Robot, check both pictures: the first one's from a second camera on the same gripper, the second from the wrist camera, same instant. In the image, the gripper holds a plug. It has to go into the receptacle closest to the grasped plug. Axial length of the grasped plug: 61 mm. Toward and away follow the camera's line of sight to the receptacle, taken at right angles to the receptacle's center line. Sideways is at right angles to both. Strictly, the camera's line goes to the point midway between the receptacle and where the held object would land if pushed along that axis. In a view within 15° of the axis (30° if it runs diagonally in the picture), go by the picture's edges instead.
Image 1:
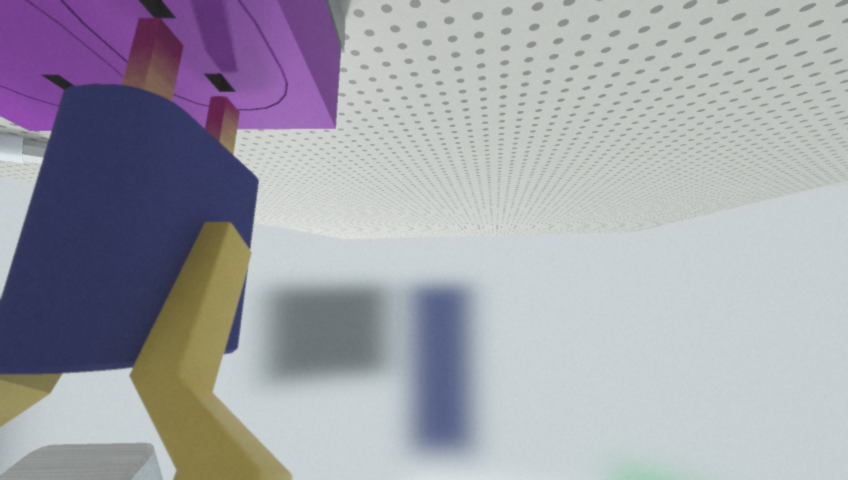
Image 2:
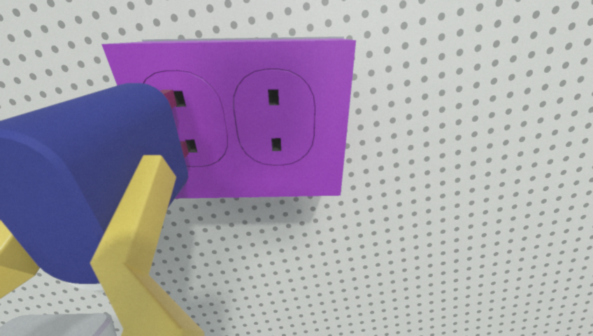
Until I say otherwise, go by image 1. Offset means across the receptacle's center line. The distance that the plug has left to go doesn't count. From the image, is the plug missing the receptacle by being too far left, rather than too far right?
No

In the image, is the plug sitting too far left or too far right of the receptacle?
Right
